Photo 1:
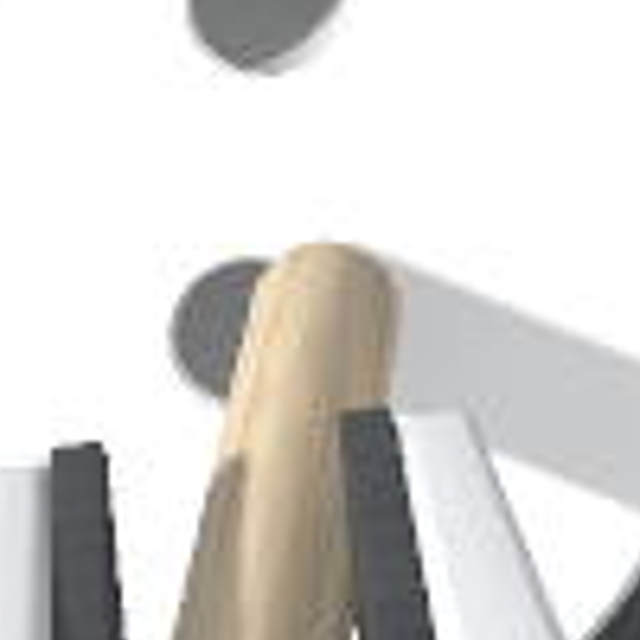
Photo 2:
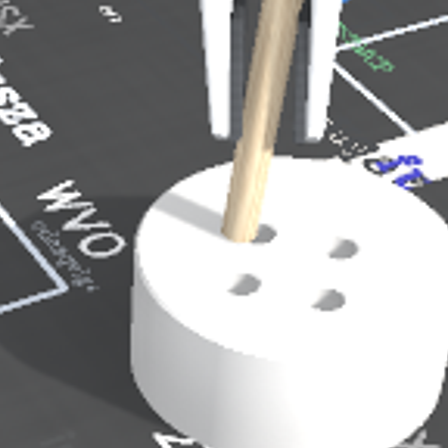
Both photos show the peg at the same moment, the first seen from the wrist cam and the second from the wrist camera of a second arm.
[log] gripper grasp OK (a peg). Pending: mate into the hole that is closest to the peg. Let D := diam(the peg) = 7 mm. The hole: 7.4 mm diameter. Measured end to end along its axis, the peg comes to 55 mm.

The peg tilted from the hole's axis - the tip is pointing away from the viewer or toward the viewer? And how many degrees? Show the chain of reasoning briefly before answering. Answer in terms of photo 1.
Tip at (326, 311)
30 mm back along its center line: (267, 613)
If it were straight, that would be at (324, 616)
The difference has a component of 1.1 px toward the viewer
At about 22.99 px/mm, that's 1.1 / 22.99 = 0.0 mm
Its rear end leans asin(0.0 / 30) = 0° that way
Answer: 0°

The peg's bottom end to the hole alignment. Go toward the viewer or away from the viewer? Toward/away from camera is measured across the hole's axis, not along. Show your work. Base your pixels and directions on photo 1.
Photo 1: tip at (326, 311), hole at (254, 337)
Photo 2: tip at (238, 232), hole at (256, 231)
Let g be the gap along the axis, d the offset away from photo 1's camera, and s the offset to the right in photo 1
s ≈ 3.4 mm
In photo 1 it looks -1.3 mm out along the axis: 0.41 g + 0.91 d - 0.02 s = -1.3
In photo 2 it looks -0.4 mm out along the axis: 0.81 g + 0.59 d + 0.06 s = -0.4
Solving: g = 0.4 mm, d = -1.5 mm
Answer: away

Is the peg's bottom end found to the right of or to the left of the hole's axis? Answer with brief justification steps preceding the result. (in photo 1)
Tip at (326, 311), hole at (254, 337)
Gap along the axis ≈ 0.4 mm
Pushed straight in, it lands at (326, 307)
Its miss has a component of 71.4 px to the right
Scale that way ≈ 21.1 px/mm
Offset = 71.4 / 21.1 = 3.4 mm
Answer: right

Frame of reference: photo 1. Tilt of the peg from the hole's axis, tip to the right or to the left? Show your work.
Tip at (326, 311)
30 mm back along its center line: (267, 613)
If it were straight, that would be at (324, 616)
The difference has a component of 56.8 px to the left
At about 24.83 px/mm, that's 56.8 / 24.83 = 2.3 mm
Its rear end leans asin(2.3 / 30) = 4° that way, so its tip points to the right
Answer: right

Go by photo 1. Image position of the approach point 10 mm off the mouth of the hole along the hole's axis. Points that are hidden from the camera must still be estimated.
(249, 429)

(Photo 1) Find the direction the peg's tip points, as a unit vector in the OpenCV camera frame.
[0.04, -0.18, 0.98]

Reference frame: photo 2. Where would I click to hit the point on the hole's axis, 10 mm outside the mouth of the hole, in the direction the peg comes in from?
(260, 190)

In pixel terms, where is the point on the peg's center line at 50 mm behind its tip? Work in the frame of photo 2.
(281, 6)

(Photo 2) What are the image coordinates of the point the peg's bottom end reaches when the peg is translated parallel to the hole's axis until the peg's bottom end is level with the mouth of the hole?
(238, 233)

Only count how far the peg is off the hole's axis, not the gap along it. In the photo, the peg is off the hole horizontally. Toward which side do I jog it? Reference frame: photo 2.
The right side

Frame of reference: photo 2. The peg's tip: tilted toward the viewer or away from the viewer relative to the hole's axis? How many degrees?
away, 1°
